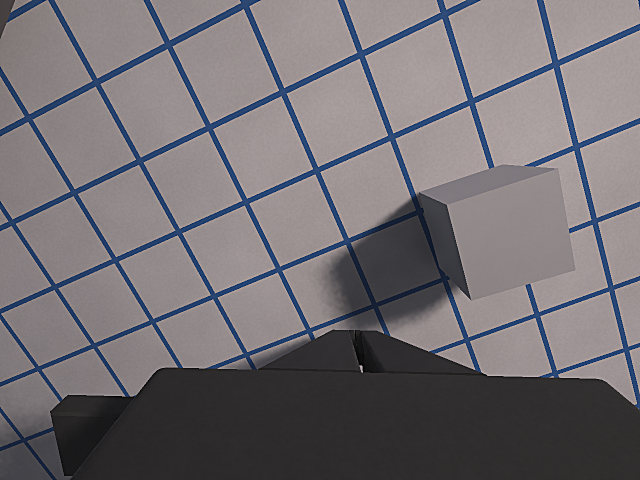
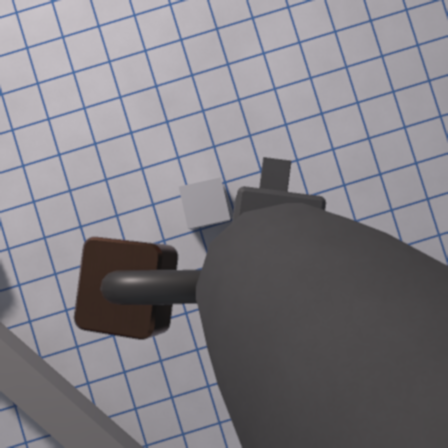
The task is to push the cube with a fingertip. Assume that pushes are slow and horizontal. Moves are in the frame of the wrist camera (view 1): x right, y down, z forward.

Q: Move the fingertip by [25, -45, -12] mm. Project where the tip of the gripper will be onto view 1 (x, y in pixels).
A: [439, 198]

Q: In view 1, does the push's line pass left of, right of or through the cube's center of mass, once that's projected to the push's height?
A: Left of it

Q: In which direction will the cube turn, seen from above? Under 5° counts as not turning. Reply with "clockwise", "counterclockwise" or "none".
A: clockwise
